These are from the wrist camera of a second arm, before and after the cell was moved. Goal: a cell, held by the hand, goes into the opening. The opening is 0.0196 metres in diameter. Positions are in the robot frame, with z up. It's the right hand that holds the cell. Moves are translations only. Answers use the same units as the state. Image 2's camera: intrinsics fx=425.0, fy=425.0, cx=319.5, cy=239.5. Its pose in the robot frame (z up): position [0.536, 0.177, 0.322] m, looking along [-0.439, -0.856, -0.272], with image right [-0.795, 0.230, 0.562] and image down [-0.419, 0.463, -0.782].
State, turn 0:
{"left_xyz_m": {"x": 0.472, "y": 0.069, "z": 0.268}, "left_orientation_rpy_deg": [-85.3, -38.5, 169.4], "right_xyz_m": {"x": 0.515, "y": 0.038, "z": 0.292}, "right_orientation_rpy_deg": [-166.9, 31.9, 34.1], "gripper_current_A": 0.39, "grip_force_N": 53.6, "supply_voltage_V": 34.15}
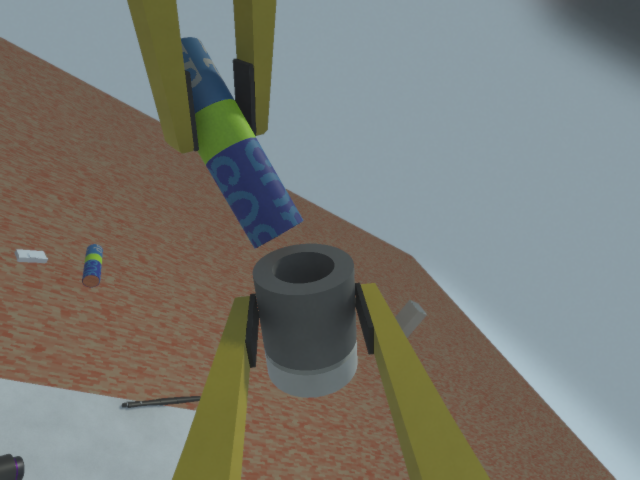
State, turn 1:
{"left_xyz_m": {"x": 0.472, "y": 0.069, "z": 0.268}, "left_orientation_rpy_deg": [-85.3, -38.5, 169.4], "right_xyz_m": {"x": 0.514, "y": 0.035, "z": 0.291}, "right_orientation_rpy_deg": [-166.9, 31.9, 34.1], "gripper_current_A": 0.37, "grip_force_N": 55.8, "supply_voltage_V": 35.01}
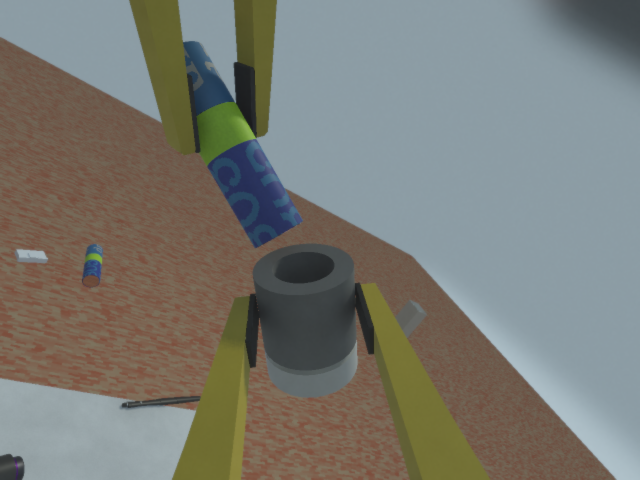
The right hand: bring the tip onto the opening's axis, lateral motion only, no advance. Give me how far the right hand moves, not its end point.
{"x": -0.004, "y": 0.013, "z": 0.004}
